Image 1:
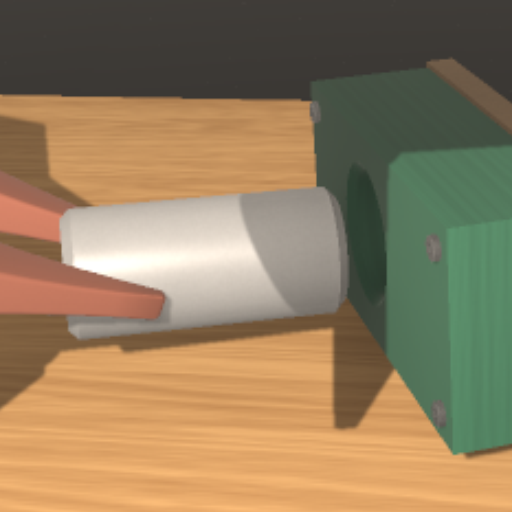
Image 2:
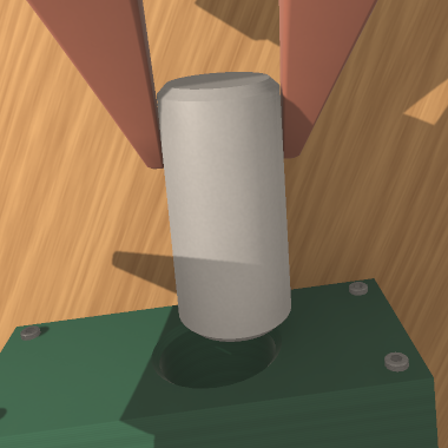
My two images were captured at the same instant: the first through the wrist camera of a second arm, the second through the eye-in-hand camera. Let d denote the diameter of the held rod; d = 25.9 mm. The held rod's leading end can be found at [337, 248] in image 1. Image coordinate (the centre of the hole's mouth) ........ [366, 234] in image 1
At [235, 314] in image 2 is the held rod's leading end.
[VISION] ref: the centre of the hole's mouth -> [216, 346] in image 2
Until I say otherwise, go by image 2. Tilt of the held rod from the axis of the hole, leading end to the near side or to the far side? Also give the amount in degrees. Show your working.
If it were straight, the held rod would be seen about 61° from end-on
It's seen about 59° from end-on
Its tail end leans 61 - 59 = 2° to the near side, so its leading end points to the far side
So: far side, 2 deg

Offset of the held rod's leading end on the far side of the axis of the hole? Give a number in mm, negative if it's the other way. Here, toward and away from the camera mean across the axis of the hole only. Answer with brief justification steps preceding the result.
Image 2: leading end at [235, 314], hole at [216, 346]
Image 1: leading end at [337, 248], hole at [366, 234]
Let g be the gap along the axis, d the offset away from image 2's camera, and s the offset to the right in image 2
s ≈ 5.4 mm
In image 2 it looks 6.3 mm out along the axis: 0.85 g + 0.52 d - 0.01 s = 6.3
In image 1 it looks 2.1 mm across the axis (down is positive): 0.94 d - 0.34 s = 2.1
Solving: g = 4.9 mm, d = 4.2 mm
So: +4.2

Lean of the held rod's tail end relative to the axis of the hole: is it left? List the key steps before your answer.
Leading end at [235, 314]
50 mm back along its center line: [219, 102]
If it were straight, that would be at [206, 102]
The difference has a component of 12.8 px right
At about 4.7 px/mm, that's 12.8 / 4.7 = 2.7 mm
Its tail end leans asin(2.7 / 50) = 3° that way, so its leading end points left
So: no
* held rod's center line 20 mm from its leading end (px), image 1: [240, 258]
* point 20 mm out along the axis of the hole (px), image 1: [269, 248]
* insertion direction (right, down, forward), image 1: [0.95, -0.13, 0.28]
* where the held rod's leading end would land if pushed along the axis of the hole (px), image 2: [238, 333]
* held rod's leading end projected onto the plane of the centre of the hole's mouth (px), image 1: [360, 245]

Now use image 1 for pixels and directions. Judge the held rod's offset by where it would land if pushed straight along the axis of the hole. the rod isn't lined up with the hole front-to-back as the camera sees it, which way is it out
back, away from the camera

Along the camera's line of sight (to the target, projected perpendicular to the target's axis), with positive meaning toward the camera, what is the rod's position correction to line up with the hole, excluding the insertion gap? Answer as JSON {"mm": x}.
{"mm": 6.4}
